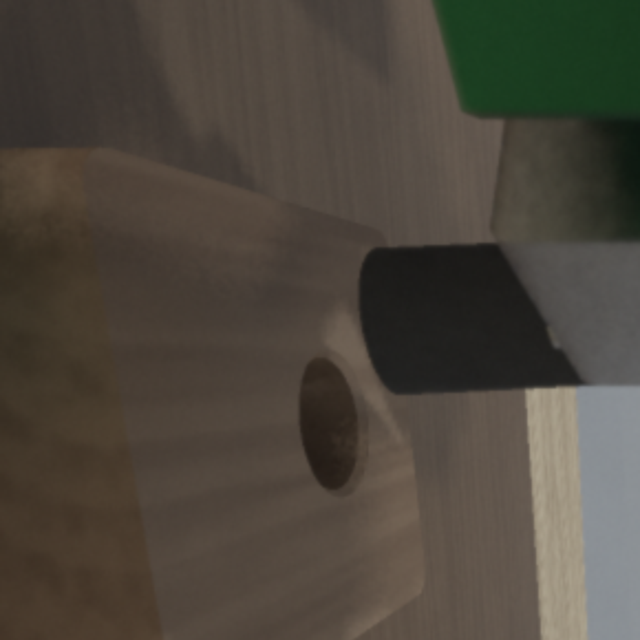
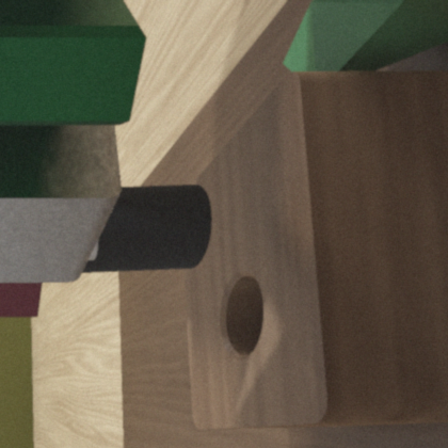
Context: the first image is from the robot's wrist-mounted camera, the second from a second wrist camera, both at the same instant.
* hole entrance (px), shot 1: (336, 424)
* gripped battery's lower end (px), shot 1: (386, 323)
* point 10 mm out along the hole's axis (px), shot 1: (423, 422)
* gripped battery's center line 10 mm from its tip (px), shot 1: (487, 318)
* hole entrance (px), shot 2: (239, 316)
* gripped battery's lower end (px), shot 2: (194, 227)
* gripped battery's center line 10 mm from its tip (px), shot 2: (138, 229)
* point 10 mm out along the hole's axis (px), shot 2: (188, 316)
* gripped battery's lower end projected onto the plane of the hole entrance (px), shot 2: (264, 226)
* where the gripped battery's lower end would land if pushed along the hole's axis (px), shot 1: (259, 325)
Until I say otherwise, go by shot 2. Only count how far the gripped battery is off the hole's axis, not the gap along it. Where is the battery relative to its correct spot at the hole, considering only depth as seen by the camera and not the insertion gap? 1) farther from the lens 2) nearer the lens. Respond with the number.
2
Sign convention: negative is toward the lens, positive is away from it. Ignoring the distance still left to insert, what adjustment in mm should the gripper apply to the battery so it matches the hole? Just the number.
6
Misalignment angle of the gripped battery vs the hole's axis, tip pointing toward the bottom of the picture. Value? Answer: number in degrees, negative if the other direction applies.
-1
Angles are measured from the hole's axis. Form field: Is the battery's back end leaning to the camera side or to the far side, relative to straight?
The back end leans 2° to the camera side.
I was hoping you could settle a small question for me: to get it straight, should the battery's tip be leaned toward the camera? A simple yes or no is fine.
Yes
